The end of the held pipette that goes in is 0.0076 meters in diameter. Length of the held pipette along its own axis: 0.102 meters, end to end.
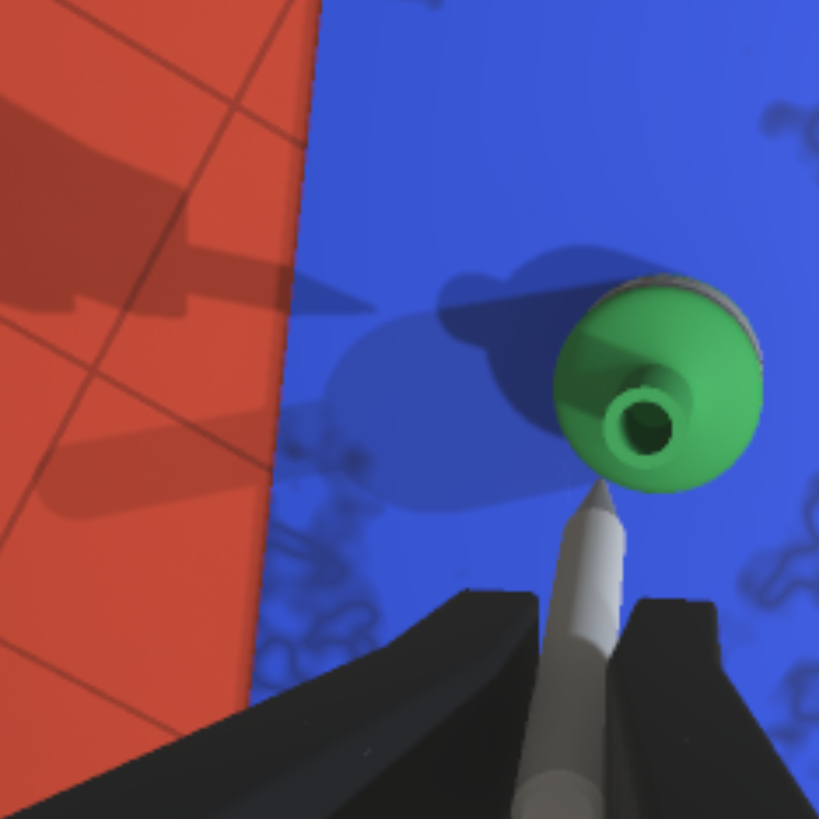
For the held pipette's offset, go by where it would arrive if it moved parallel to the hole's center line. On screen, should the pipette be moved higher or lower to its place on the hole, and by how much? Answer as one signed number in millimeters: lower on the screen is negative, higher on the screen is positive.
+4.2 mm

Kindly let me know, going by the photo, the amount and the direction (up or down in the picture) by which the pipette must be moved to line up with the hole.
Up, 4.2 mm

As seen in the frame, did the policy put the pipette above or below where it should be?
Below

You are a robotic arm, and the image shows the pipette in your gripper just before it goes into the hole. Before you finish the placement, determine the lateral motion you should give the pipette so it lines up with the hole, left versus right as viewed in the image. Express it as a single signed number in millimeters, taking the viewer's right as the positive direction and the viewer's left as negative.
+5.2 mm

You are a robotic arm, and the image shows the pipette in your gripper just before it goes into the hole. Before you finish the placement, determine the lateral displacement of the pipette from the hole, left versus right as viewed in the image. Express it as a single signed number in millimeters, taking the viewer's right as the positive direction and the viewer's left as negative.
-5.2 mm

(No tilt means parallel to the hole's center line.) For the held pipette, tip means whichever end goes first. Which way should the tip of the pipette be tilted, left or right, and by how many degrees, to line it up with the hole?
Right, 3 degrees

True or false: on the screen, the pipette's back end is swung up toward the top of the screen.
False

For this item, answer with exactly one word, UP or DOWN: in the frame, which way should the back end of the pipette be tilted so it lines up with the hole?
UP
